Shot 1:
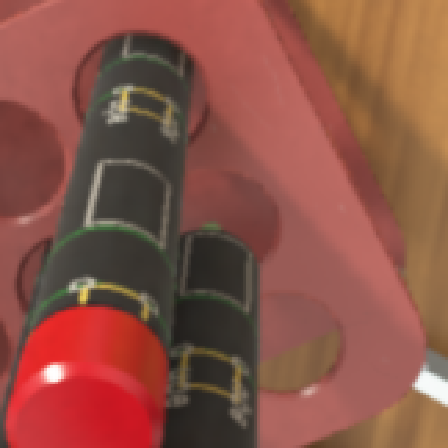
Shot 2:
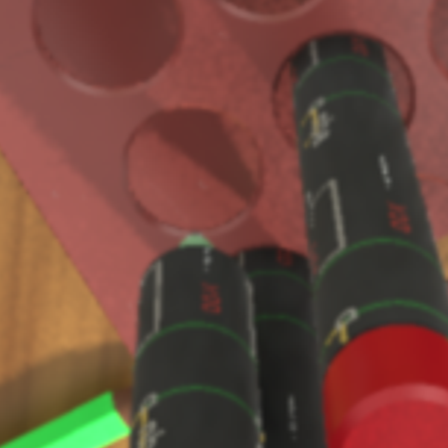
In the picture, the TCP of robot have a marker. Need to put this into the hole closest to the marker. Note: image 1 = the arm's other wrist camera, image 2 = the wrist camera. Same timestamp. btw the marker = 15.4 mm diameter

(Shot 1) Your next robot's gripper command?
Shift the marker 5 mm away from the viewer. Then guide it straight in.
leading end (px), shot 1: [212, 225]
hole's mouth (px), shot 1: [216, 228]
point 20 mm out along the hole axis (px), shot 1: [214, 281]
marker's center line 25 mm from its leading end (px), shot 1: [206, 295]
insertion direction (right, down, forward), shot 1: [-0.09, -0.46, 0.88]
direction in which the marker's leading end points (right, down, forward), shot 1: [-0.07, -0.45, 0.89]
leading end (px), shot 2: [195, 236]
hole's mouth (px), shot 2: [193, 172]
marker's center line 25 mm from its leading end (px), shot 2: [195, 317]
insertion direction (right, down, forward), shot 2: [-0.11, -0.48, 0.87]
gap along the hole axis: 11 mm
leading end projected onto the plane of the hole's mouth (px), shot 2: [197, 205]
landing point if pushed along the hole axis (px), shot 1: [213, 197]
